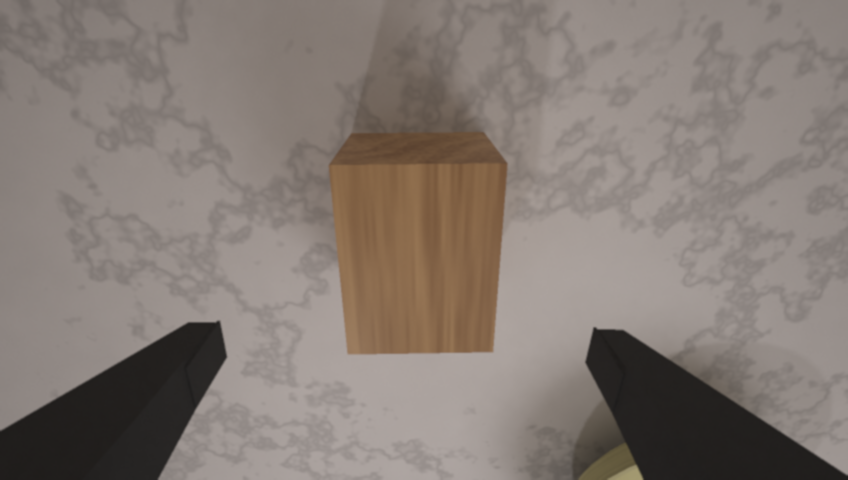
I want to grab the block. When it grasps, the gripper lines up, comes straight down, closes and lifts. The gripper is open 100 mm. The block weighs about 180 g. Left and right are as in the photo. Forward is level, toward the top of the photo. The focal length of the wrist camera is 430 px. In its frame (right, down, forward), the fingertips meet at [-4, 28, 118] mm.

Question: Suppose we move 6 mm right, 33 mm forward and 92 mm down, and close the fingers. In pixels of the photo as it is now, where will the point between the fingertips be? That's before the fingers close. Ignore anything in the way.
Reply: [424, 146]

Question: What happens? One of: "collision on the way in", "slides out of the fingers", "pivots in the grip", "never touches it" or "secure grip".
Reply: secure grip
